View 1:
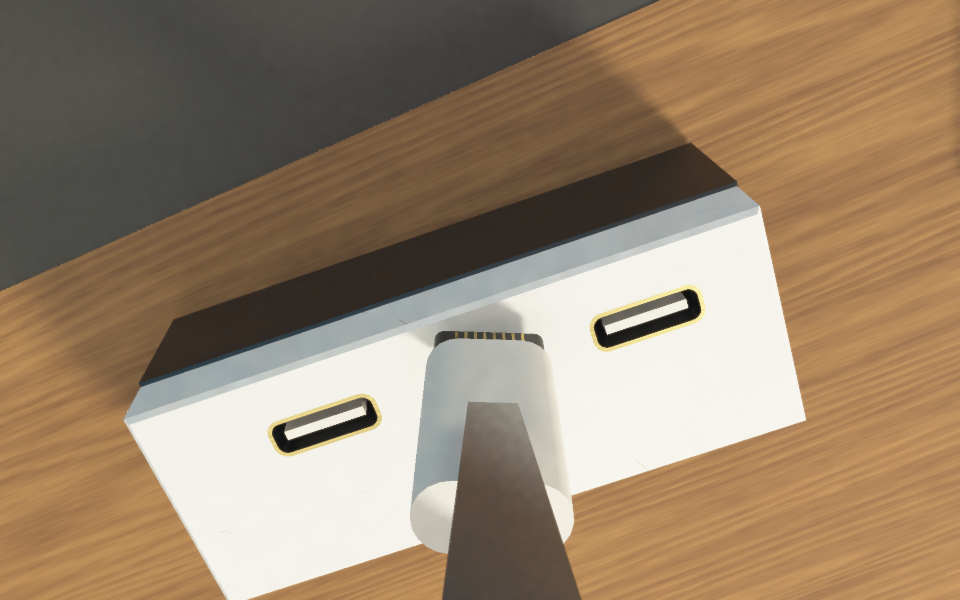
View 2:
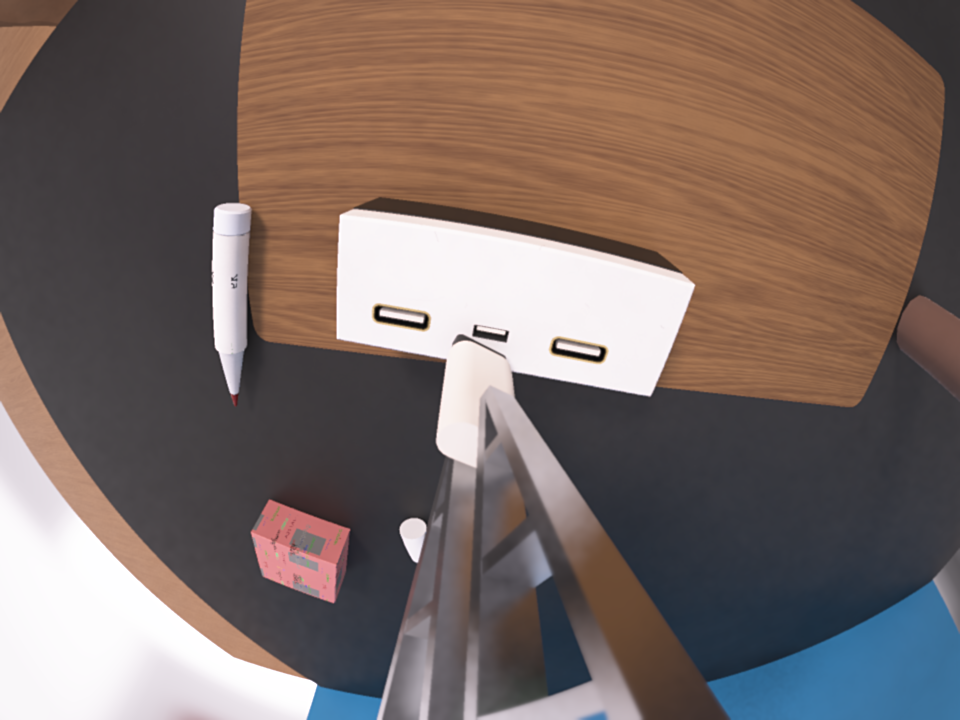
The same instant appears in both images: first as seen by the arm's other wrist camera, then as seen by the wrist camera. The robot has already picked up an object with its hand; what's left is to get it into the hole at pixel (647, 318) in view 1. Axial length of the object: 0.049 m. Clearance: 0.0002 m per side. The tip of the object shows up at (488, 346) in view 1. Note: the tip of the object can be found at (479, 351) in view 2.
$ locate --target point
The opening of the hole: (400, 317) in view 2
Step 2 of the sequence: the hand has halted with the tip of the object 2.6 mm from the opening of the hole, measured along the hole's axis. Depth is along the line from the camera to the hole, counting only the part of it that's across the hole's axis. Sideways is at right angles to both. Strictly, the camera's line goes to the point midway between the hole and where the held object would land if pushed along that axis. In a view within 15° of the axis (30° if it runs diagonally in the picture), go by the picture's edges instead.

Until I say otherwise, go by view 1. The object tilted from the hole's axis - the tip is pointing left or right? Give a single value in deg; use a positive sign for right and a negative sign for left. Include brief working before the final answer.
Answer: Tip at (488, 346)
10 mm back along its center line: (489, 374)
If it were straight, that would be at (493, 372)
The difference has a component of 4.7 px left
At about 5.9 px/mm, that's 4.7 / 5.9 = 0.8 mm
Its rear end leans asin(0.8 / 10) = 5° that way, so its tip points right
So: 5
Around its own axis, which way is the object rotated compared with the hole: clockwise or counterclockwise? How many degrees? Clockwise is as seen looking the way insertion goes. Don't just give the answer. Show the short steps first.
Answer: Across its tip, its midline runs from (434, 345) to (542, 348)
Matched to the hole, that would run from (437, 361) to (540, 331)
So it's rolled about 20° clockwise
So: 20° clockwise
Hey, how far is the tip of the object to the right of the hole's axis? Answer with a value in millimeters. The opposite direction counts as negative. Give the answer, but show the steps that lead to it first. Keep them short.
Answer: Tip at (488, 346), hole at (647, 318)
Gap along the axis ≈ 2.6 mm
Pushed straight in, it lands at (487, 340)
Its miss has a component of 157.2 px left
Scale that way ≈ 5.52 px/mm
Offset = 157.2 / 5.52 = 28.5 mm
So: -28.5
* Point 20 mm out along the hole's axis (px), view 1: (677, 369)
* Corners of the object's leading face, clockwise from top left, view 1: (434, 329), (544, 333), (541, 363), (434, 360)
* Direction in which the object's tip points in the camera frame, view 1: [0.00, -0.42, 0.91]
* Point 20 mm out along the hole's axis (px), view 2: (384, 343)
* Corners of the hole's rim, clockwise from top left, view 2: (374, 304), (429, 313), (427, 330), (373, 321)
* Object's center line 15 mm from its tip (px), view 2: (479, 374)
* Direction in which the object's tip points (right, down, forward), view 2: [0.00, -0.50, 0.86]
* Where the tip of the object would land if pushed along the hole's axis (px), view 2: (480, 347)
